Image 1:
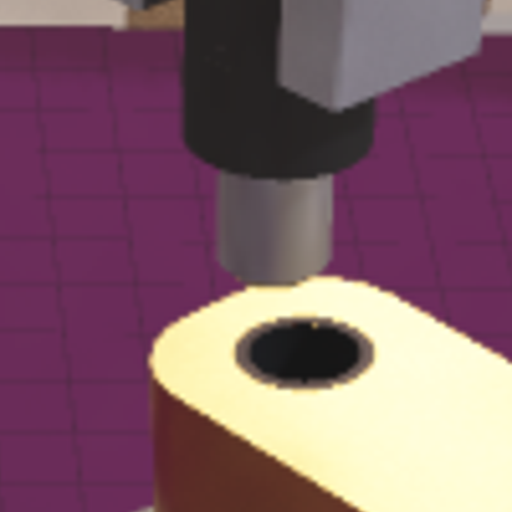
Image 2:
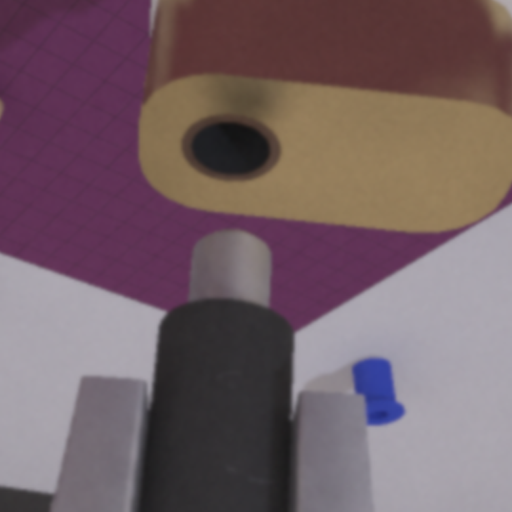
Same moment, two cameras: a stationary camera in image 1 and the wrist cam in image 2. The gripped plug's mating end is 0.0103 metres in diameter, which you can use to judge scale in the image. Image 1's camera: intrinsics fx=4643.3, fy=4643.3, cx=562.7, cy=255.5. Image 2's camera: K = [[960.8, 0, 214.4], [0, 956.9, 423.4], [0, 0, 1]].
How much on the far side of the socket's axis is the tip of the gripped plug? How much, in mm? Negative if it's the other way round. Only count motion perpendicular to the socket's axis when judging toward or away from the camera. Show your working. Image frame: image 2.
Image 2: leading end at [232, 246], socket at [230, 149]
Image 1: leading end at [272, 270], socket at [304, 353]
Let g be the gap along the axis, d the offset away from image 2's camera, and s the offset to the right in image 2
s ≈ 1.3 mm
In image 2 it looks 12.3 mm out along the axis: 0.76 g + 0.65 d = 12.3
In image 1 it looks 7.5 mm out along the axis: 0.85 g - 0.36 d - 0.38 s = 7.5
Solving: g = 11.7 mm, d = 5.3 mm
So: 5.3

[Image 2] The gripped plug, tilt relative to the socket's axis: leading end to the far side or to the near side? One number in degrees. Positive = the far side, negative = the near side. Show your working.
If it were straight, the gripped plug would be seen about 55° from end-on
It's seen about 53° from end-on
Its back end leans 55 - 53 = 2° to the near side, so its leading end points to the far side
So: 2

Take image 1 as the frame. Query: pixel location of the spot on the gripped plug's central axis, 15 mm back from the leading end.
[278, 124]

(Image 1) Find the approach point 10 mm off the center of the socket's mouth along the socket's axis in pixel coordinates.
[305, 260]

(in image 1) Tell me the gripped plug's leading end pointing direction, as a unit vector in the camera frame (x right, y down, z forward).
[-0.06, 0.87, 0.49]

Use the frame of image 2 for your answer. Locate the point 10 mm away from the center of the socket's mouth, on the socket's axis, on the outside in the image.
[225, 210]

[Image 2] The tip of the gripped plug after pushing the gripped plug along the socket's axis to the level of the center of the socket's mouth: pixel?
[238, 175]

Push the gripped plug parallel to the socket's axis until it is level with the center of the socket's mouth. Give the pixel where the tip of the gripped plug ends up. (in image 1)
[272, 379]
